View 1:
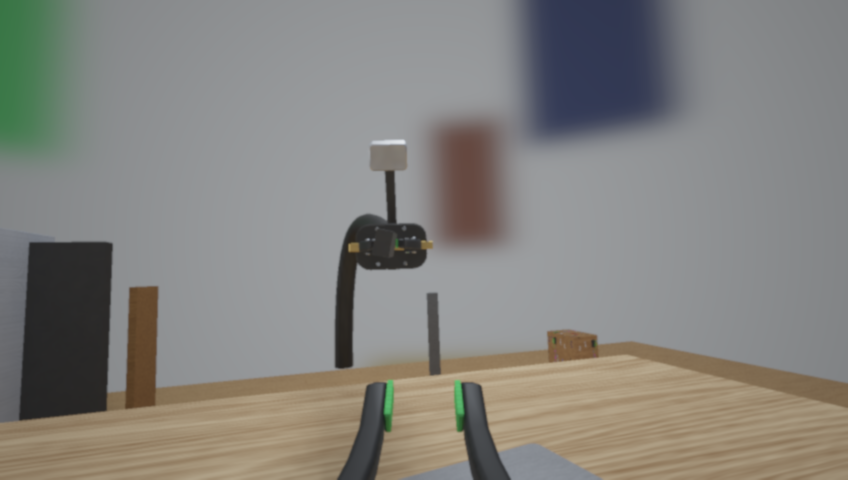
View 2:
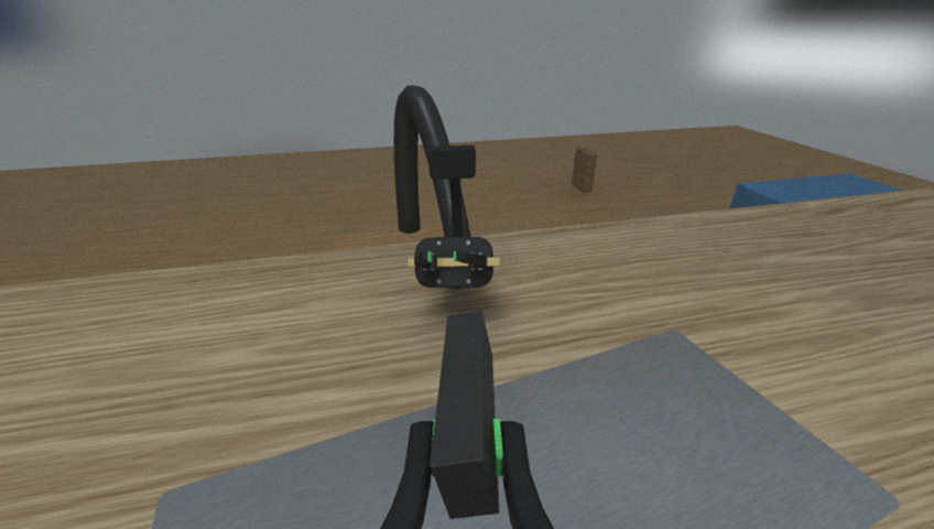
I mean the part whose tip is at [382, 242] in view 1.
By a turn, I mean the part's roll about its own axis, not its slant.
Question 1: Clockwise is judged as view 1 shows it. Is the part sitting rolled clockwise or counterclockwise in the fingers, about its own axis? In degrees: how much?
Clockwise, 12.5 degrees

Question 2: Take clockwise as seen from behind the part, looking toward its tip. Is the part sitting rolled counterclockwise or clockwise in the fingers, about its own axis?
Counterclockwise

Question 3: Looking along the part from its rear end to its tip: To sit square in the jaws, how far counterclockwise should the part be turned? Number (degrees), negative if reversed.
-12.5

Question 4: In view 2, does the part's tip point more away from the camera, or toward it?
Away
